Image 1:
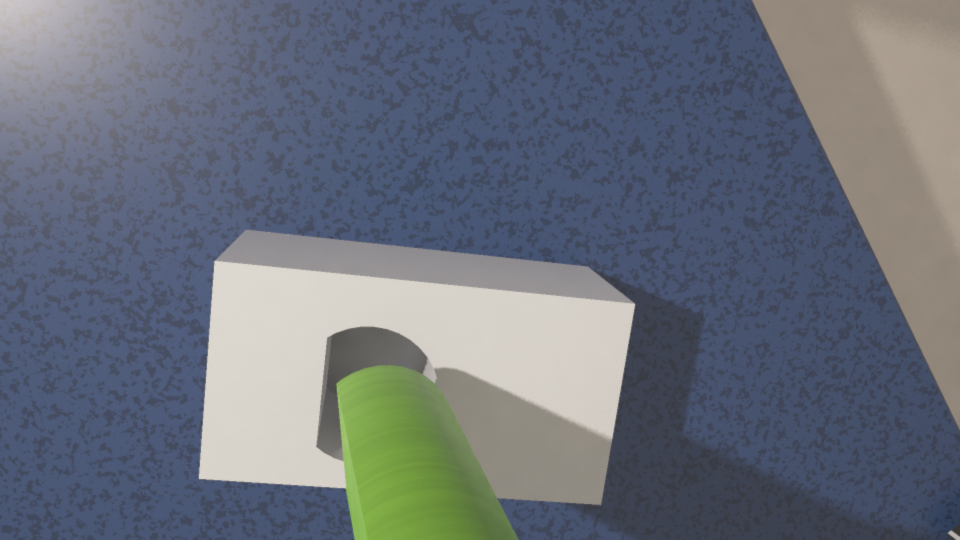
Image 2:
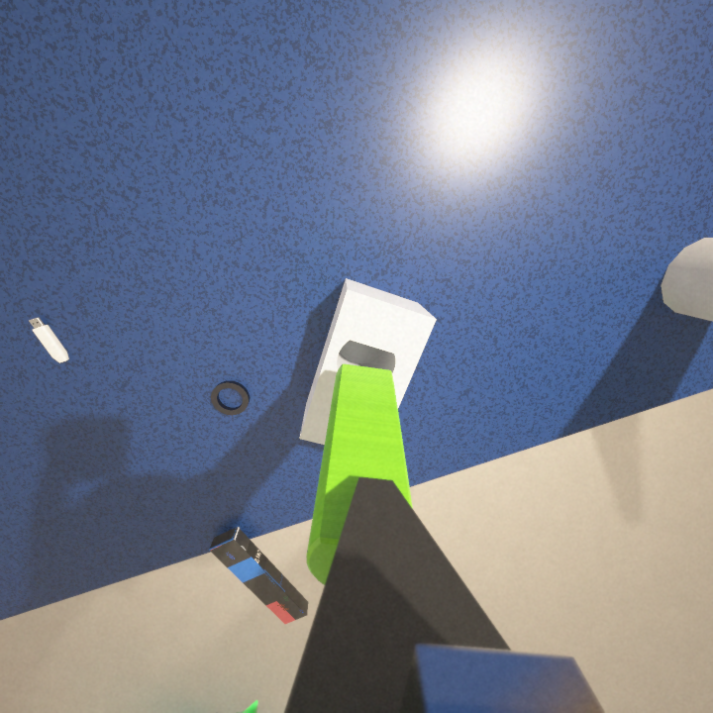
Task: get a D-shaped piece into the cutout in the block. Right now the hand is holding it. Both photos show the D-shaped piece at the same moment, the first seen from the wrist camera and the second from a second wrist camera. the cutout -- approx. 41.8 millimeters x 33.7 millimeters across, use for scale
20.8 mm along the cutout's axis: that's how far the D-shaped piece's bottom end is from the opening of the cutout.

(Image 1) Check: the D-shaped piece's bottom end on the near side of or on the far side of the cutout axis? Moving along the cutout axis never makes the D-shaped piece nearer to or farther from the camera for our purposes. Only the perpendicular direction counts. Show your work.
Image 1: tip at (382, 430), cutout at (366, 396)
Image 2: tip at (364, 380), cutout at (366, 363)
Let g be the gap along the axis, d the offset away from image 1's camera, and s the offset to the right in image 1
s ≈ 4.4 mm
In image 1 it looks 8.9 mm out along the axis: 0.34 g + 0.94 d - 0.02 s = 8.9
In image 2 it looks 10.8 mm out along the axis: 0.38 g - 0.38 d + 0.84 s = 10.8
Solving: g = 20.8 mm, d = 2.1 mm
Answer: Far side

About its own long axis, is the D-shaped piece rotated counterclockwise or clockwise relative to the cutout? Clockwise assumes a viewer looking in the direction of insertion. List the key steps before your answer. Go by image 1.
Across its tip, its midline runs from (330, 438) to (432, 423)
Matched to the cutout, that would run from (330, 429) to (432, 432)
So it's rolled about 10° counterclockwise
Answer: Counterclockwise

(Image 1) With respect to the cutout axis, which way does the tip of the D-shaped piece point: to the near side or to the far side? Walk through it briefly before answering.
Tip at (382, 430)
30 mm back along its center line: (398, 486)
If it were straight, that would be at (383, 481)
The difference has a component of 5.8 px to the far side
At about 4.05 px/mm, that's 5.8 / 4.05 = 1.4 mm
Its back end leans asin(1.4 / 30) = 3° that way, so its tip points to the near side
Answer: Near side
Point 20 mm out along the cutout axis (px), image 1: (365, 423)
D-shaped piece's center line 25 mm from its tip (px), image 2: (364, 402)
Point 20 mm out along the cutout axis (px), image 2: (368, 374)
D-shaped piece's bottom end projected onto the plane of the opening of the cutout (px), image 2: (362, 368)
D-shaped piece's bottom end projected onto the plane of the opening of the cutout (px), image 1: (381, 402)

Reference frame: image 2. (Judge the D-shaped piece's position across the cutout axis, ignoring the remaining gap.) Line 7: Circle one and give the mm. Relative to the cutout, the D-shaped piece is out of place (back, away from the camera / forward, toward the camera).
Back, away from the camera, 3.3 mm
